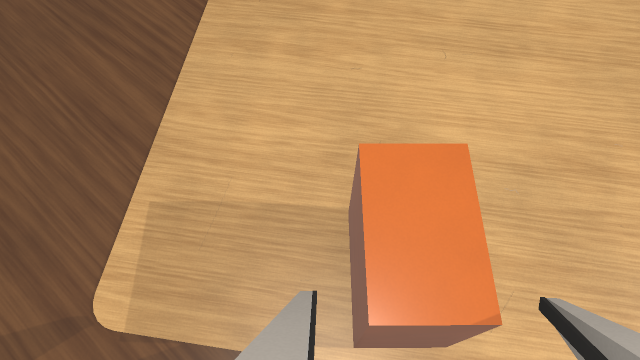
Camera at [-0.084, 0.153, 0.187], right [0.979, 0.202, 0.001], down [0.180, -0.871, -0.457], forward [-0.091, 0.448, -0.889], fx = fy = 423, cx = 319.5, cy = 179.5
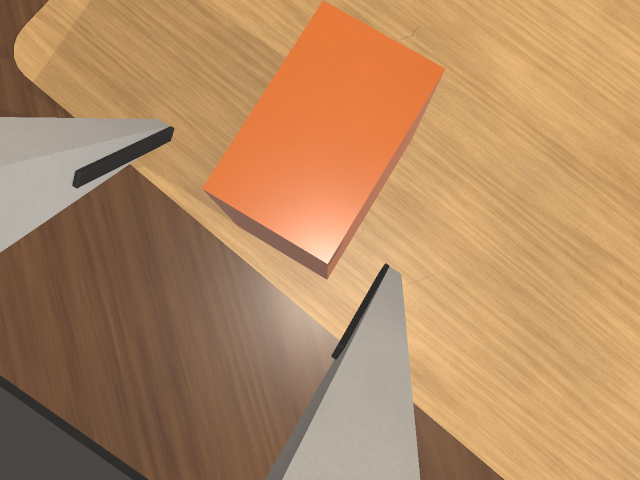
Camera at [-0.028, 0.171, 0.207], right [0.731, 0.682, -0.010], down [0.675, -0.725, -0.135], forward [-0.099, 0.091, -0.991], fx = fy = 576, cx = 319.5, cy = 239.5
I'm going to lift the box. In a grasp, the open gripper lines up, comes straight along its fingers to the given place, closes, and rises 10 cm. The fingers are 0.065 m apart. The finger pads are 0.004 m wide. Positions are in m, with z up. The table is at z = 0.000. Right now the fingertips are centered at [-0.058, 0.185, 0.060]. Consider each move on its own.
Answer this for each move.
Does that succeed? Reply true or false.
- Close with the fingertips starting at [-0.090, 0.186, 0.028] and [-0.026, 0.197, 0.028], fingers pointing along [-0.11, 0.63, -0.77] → true
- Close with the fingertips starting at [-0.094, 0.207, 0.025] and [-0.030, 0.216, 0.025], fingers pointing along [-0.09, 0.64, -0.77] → true
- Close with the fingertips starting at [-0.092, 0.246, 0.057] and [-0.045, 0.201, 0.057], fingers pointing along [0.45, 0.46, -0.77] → false
